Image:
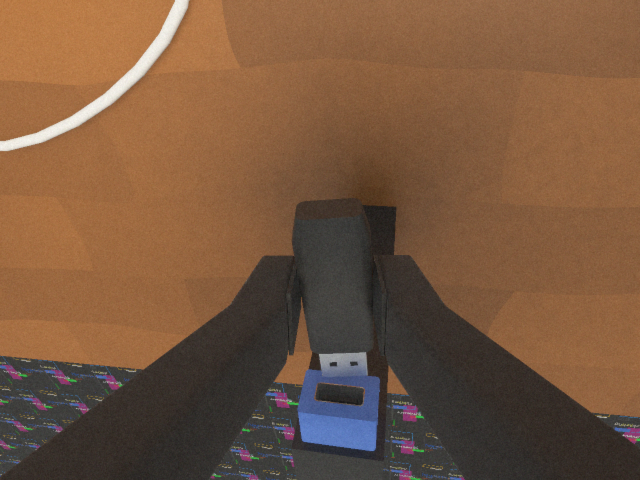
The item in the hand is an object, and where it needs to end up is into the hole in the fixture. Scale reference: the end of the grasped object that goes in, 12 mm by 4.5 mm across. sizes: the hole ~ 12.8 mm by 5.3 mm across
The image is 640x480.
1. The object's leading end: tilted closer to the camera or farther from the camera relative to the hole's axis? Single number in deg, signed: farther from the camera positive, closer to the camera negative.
1
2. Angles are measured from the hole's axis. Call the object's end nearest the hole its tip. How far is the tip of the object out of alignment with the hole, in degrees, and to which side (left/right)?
3 degrees, right
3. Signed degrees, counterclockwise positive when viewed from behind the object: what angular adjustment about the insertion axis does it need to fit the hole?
-8
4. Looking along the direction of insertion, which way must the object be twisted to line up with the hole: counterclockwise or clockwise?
clockwise
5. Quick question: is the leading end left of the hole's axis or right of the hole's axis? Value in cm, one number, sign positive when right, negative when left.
0.16
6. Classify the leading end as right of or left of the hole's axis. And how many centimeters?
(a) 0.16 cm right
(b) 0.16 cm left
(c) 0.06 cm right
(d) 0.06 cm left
a
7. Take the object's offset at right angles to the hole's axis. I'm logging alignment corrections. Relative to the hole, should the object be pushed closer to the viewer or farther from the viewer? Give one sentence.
It should be pushed closer to the viewer.
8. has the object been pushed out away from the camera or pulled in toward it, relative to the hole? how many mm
pushed out away from the camera, 3.1 mm
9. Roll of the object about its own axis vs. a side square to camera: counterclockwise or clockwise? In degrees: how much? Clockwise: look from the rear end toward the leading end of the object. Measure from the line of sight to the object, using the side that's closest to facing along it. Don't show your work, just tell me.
4 deg clockwise
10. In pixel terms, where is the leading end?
[344, 369]
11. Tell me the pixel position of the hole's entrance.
[339, 394]
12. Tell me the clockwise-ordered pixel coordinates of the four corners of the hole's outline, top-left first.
[318, 383], [364, 388], [362, 405], [314, 399]
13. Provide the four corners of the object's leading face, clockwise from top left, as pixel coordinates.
[322, 363], [366, 361], [367, 376], [322, 377]
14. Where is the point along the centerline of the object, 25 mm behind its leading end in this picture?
[338, 305]
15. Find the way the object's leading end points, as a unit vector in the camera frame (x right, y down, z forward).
[0.10, 0.78, 0.62]
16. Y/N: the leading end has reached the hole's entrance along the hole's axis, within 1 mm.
no
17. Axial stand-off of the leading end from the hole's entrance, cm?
0.64 cm
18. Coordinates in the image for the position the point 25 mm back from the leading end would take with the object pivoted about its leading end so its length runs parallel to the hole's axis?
[343, 303]
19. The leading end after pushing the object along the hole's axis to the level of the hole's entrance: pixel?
[345, 383]
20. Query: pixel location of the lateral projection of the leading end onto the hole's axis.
[339, 379]
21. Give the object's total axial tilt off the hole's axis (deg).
3
